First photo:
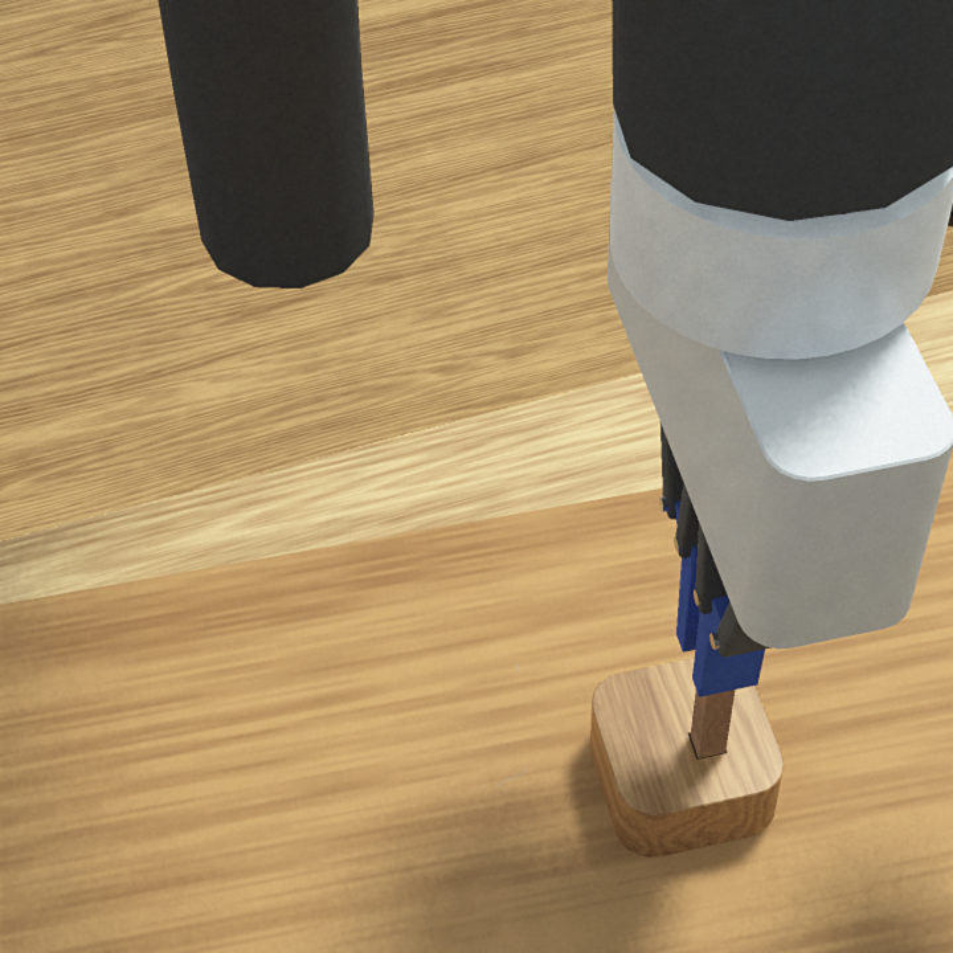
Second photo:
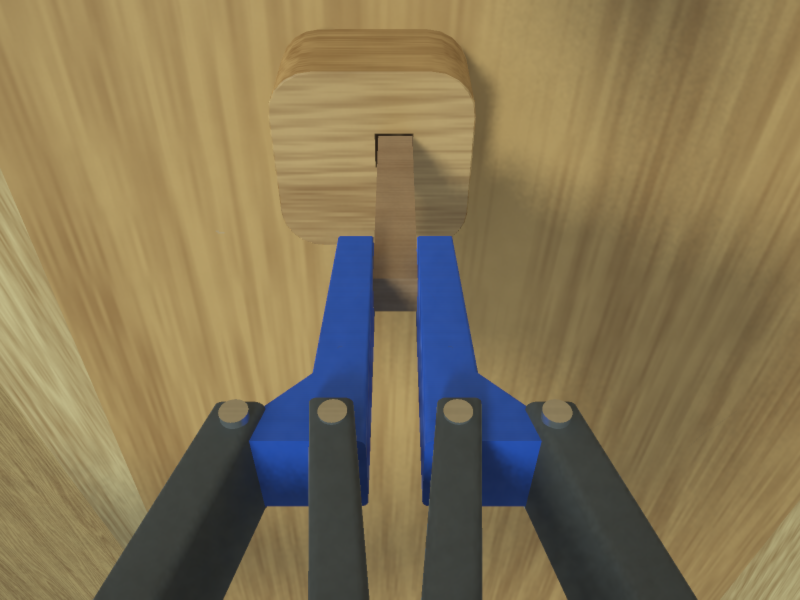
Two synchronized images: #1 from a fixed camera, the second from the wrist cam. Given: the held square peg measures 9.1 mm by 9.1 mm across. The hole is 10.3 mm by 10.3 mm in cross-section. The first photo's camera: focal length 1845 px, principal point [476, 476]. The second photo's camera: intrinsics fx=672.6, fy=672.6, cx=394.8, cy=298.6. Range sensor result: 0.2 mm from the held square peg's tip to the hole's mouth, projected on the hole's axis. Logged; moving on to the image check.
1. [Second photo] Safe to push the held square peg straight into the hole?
Yes. It's lined up and straight, so guide it straight in.
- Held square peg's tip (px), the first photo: [707, 743]
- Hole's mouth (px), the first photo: [707, 742]
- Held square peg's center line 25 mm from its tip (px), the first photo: [713, 701]
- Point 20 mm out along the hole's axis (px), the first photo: [711, 709]
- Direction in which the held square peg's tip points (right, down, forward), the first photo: [0.03, 0.64, 0.77]
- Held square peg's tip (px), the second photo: [395, 150]
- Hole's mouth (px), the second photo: [393, 150]
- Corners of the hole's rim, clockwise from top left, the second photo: [374, 133], [413, 133], [412, 167], [375, 167]
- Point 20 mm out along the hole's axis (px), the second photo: [394, 191]
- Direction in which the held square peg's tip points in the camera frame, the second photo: [0.00, -0.67, 0.74]
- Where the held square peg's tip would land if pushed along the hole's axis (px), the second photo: [395, 150]
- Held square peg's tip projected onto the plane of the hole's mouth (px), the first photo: [707, 743]
